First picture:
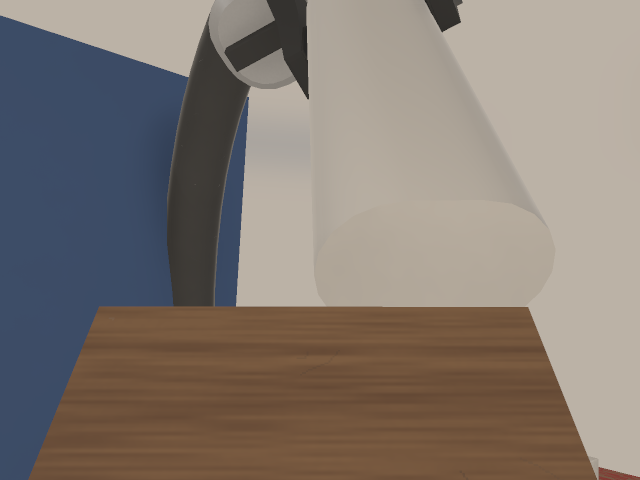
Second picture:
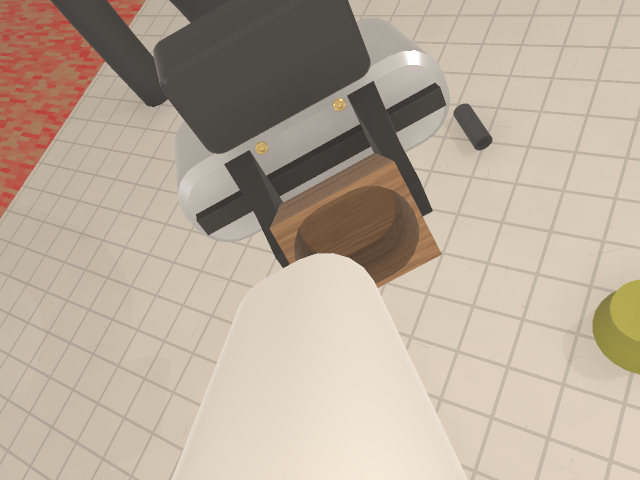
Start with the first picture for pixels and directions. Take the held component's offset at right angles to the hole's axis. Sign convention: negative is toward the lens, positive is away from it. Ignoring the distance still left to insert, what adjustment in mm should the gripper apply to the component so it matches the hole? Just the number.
-7.8
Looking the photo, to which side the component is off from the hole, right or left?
Right
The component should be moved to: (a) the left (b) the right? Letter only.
a
